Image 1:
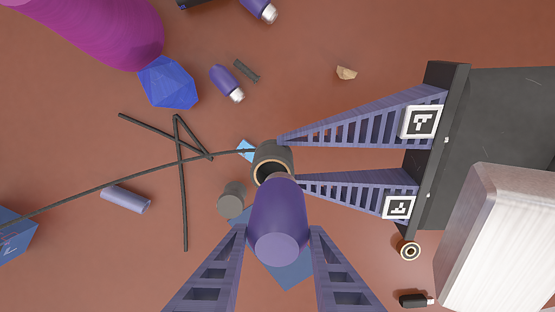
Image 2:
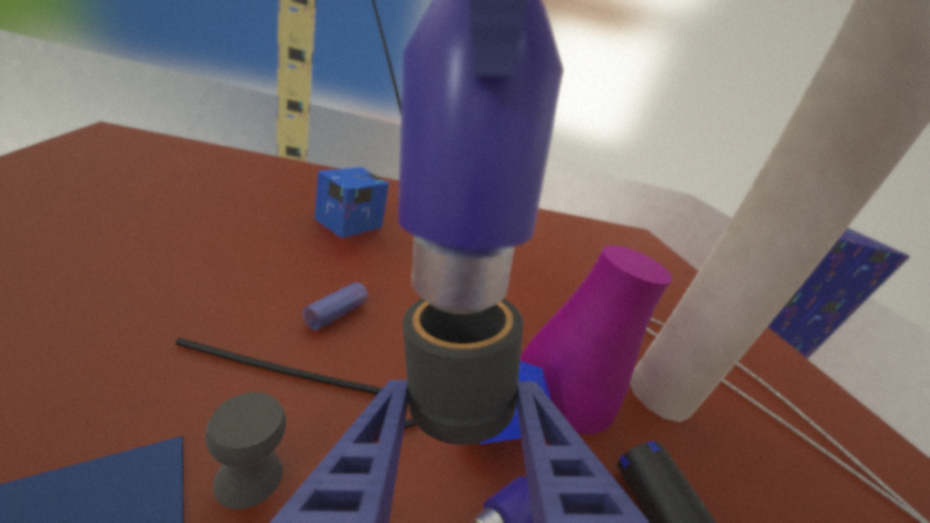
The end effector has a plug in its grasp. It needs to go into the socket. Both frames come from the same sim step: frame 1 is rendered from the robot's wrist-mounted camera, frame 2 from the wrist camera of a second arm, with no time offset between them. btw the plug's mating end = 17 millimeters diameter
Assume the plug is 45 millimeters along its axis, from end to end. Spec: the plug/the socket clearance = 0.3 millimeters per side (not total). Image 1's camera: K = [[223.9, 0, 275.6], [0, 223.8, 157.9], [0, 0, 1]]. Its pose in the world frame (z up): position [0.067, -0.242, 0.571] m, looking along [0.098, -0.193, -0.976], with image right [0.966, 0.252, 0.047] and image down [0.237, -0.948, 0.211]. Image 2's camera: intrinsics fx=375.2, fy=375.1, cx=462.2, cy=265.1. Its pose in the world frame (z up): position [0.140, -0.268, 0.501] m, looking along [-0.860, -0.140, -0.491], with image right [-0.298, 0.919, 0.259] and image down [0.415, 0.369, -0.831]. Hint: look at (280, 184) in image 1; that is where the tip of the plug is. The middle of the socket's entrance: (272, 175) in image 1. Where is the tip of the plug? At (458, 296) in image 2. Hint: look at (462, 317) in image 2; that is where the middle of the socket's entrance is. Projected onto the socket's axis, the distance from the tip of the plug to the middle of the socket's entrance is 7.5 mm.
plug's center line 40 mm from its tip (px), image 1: (277, 240)
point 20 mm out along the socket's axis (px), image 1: (270, 198)
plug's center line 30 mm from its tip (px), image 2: (477, 120)
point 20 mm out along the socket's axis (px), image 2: (463, 222)
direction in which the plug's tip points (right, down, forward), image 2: [-0.10, 0.90, 0.42]
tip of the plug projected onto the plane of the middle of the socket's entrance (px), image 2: (458, 330)
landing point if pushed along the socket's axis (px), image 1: (280, 176)
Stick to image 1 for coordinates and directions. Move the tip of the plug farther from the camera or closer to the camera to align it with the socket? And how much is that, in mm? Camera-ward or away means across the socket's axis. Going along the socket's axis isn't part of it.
closer, 1 mm
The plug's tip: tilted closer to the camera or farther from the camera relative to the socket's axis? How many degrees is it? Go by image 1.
farther, 5°
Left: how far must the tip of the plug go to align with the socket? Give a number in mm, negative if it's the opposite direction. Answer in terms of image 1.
5
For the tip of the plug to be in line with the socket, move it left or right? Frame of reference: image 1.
left
